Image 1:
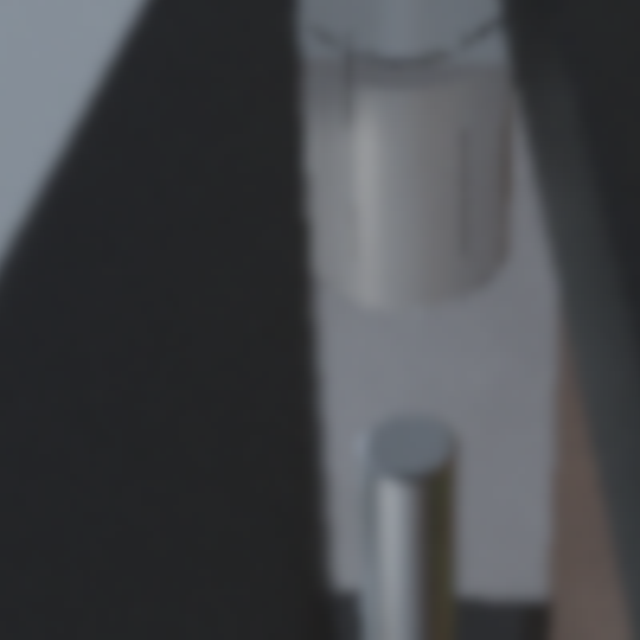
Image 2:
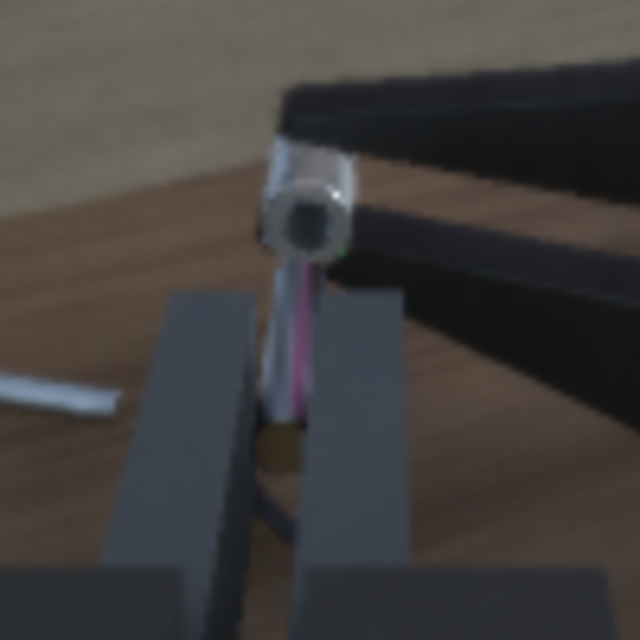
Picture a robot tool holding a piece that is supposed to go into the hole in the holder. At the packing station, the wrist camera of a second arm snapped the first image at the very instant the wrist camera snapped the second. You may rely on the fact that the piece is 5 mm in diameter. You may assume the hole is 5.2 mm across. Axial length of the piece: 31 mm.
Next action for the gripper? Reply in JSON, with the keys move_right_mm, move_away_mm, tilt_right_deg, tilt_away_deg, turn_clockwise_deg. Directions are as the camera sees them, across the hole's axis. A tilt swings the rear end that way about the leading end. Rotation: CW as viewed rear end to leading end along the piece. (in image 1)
{"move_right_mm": 0.0, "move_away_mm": -0.1, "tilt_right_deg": 0, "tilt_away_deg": 0, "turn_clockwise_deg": 0}
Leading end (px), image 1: (409, 444)
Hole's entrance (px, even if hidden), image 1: (407, 249)
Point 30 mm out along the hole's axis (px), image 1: (409, 631)
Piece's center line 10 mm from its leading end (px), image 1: (409, 564)
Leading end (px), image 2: (300, 283)
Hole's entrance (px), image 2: (306, 226)
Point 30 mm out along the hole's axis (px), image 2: (292, 361)
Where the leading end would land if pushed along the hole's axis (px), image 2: (306, 226)
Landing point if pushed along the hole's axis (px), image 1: (407, 248)
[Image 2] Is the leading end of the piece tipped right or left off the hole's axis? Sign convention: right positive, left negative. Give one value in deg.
0.0
